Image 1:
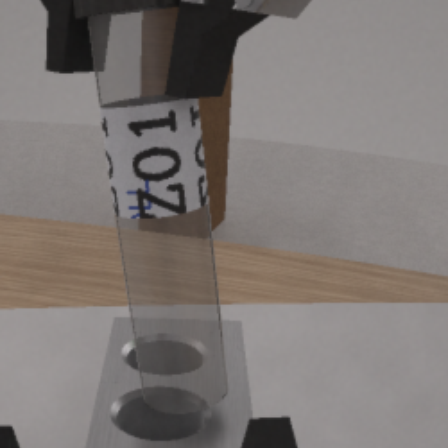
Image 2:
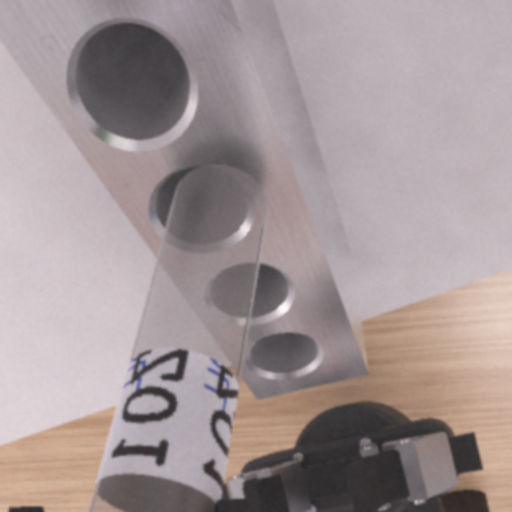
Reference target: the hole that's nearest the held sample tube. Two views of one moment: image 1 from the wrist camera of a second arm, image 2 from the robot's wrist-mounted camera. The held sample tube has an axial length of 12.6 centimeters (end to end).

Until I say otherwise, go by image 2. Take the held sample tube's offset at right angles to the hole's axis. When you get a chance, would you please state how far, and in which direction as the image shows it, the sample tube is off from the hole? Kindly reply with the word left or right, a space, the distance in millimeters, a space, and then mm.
right 6 mm
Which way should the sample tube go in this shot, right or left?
It should go left.
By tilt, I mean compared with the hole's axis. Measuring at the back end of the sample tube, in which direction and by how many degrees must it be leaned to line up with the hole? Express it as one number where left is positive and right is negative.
-9°
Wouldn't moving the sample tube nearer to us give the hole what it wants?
No
